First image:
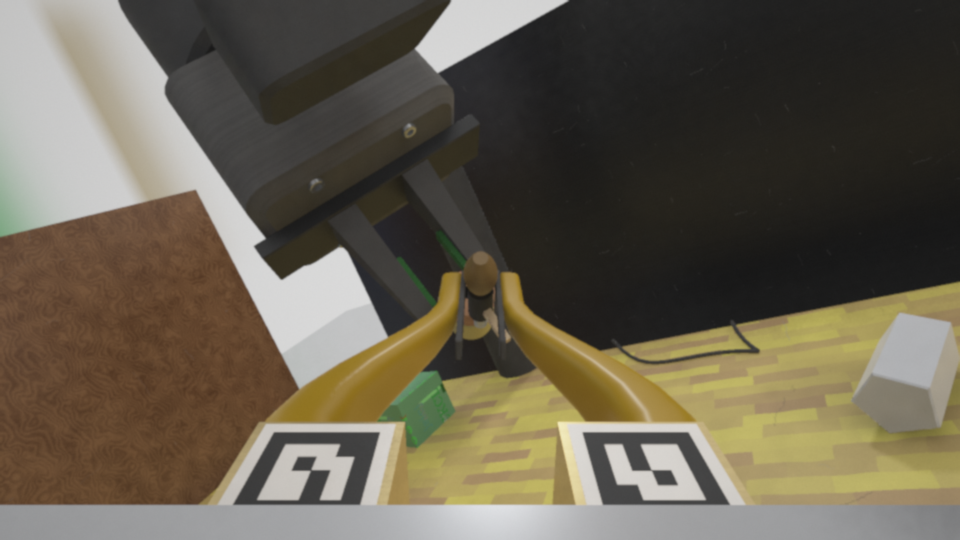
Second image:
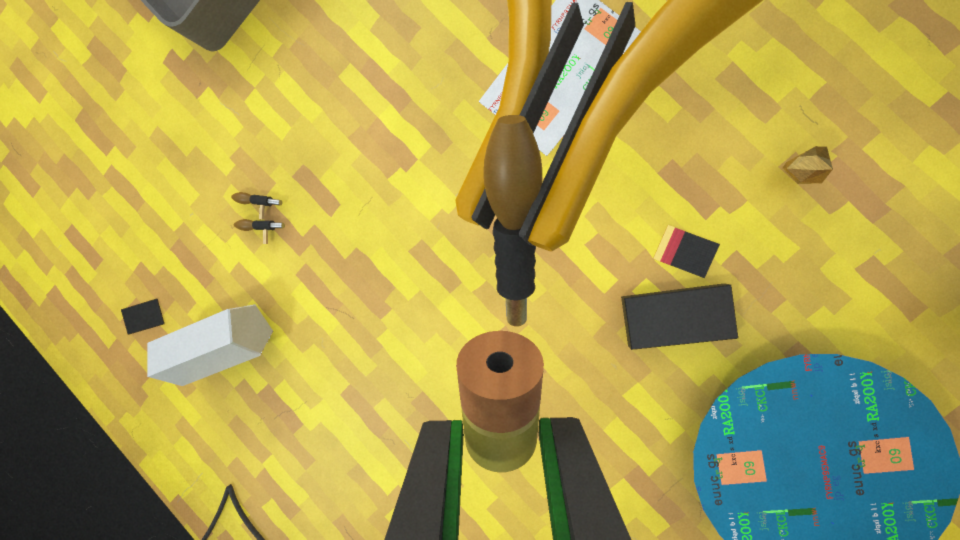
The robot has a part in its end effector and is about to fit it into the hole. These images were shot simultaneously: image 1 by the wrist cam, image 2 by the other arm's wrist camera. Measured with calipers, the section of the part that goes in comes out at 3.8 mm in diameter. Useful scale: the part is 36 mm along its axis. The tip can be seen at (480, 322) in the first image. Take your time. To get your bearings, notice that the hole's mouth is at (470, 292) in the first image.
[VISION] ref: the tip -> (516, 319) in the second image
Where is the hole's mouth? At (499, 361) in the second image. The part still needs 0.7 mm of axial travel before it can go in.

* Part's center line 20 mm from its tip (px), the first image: (480, 290)
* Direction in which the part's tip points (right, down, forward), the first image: [0.00, 0.49, 0.87]
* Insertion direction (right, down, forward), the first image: [0.00, 0.43, 0.90]
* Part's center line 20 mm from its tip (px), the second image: (514, 227)
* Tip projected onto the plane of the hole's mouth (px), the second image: (516, 321)
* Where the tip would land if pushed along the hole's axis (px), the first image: (480, 323)
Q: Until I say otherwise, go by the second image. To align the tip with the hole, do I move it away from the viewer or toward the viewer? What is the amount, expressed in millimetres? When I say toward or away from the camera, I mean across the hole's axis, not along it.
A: 10 mm toward
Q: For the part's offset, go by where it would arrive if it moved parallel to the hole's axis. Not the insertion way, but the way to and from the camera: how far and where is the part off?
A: 10 mm too far from the camera
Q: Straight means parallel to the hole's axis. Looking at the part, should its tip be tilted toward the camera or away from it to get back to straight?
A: toward
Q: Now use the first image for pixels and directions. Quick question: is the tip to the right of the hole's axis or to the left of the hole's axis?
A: Right
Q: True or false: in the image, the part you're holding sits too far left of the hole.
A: False
